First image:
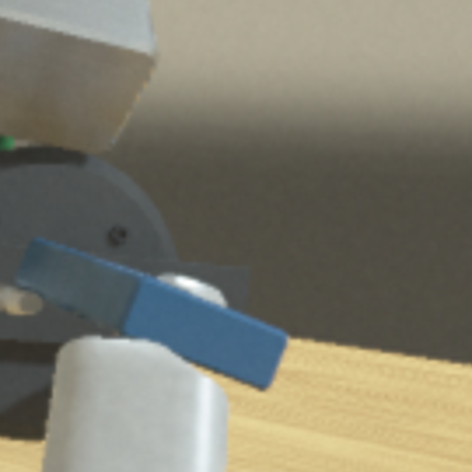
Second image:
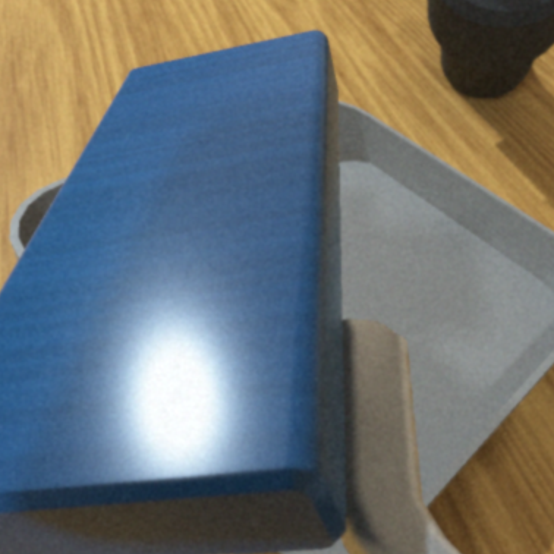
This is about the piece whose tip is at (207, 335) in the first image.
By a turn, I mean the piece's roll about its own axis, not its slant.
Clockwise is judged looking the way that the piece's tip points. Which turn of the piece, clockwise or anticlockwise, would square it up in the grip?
Clockwise
